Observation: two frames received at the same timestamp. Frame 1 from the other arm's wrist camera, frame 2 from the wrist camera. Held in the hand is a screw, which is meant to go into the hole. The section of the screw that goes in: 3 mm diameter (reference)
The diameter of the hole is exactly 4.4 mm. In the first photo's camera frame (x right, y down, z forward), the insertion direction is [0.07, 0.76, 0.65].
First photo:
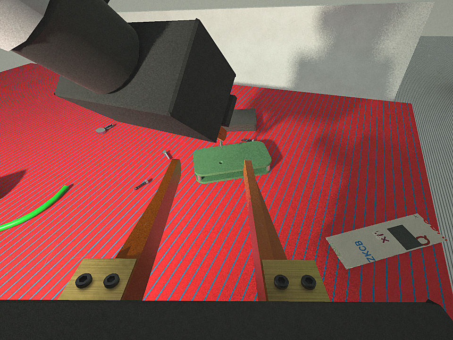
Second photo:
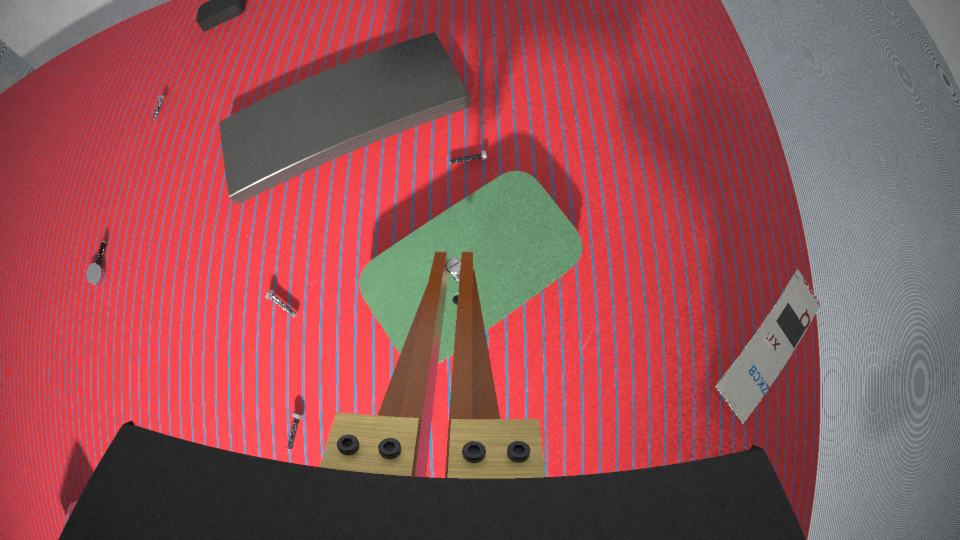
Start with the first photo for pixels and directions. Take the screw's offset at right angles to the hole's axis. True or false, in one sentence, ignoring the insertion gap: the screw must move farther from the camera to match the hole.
False, it must not move farther from the camera.
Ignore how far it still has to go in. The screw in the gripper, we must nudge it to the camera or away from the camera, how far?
To the camera, 4.7 mm.
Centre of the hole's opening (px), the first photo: [221, 162]
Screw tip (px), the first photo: [221, 146]
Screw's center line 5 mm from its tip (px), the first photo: [221, 143]
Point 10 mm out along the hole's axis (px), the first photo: [220, 156]
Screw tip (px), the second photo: [456, 277]
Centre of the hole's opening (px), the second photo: [458, 298]
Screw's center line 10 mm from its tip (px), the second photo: [455, 271]
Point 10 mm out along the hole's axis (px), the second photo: [457, 295]
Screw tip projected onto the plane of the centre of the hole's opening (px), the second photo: [457, 286]
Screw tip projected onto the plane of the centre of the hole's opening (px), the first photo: [222, 159]
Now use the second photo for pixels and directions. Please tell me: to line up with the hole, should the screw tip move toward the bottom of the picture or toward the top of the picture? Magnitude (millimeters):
5.4 mm down
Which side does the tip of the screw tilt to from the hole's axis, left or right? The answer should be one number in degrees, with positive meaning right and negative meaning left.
1.3
